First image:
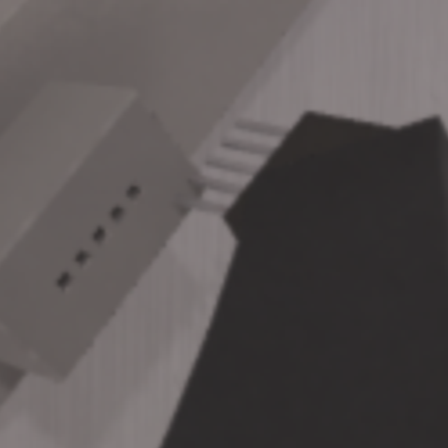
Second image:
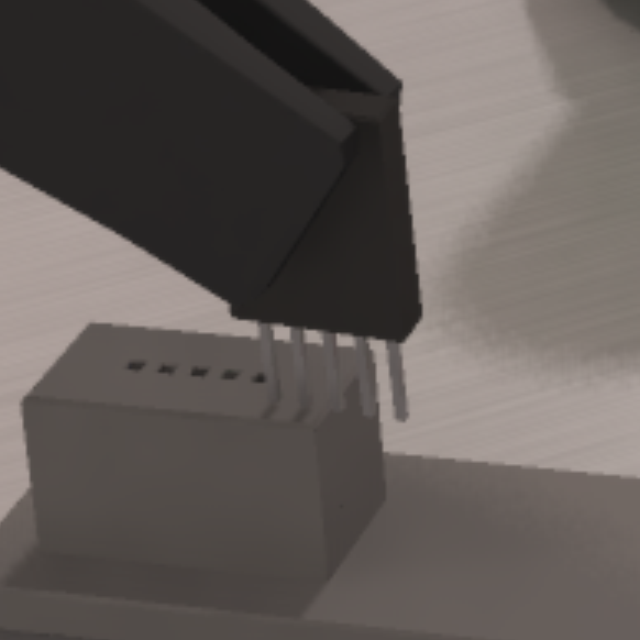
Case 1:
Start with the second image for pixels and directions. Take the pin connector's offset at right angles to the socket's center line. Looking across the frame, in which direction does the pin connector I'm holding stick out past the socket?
To the right.
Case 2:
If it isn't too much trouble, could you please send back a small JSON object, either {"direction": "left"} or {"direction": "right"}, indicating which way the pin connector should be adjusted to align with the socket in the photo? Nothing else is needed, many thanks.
{"direction": "left"}
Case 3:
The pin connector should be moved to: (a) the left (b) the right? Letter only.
a
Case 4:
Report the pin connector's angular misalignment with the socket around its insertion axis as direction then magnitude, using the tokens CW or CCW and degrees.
CW 4
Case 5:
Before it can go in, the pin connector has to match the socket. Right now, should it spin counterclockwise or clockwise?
counterclockwise
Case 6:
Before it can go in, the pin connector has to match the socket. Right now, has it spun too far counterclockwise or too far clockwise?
clockwise
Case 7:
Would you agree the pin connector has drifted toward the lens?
Yes
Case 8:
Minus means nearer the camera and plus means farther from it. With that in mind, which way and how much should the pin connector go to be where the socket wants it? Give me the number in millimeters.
+8.7 mm
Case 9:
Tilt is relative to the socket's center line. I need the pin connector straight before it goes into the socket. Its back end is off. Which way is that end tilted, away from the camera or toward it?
Toward the camera.
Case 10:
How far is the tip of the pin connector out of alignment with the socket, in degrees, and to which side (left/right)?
2 degrees, right
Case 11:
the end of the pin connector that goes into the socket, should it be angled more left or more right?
left
